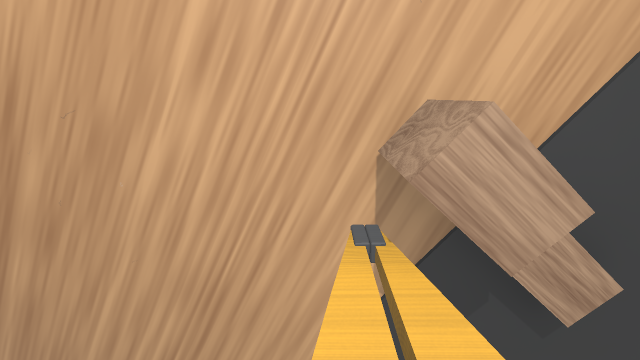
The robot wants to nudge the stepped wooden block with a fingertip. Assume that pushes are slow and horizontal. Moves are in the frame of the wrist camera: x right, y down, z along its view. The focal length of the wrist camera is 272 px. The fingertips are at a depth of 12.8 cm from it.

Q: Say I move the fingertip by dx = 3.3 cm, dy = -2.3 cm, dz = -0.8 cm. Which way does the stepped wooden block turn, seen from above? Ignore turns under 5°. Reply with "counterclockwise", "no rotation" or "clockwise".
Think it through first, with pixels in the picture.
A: The push goes from [364, 233] to [440, 183].
In the picture, it goes mostly right.
The center of mass is at [490, 205]. Projected to the push's height, it's at [485, 201].
The push's line passes above the center of mass.
Pushing right, above the center of mass, turns it clockwise.
Answer: clockwise

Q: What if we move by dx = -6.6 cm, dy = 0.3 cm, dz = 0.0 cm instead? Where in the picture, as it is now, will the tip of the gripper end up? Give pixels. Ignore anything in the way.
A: [223, 238]

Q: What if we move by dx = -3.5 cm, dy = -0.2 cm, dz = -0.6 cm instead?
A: [287, 232]

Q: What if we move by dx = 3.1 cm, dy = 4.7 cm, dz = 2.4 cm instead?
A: [413, 309]

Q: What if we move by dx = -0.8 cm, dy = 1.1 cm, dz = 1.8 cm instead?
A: [344, 246]
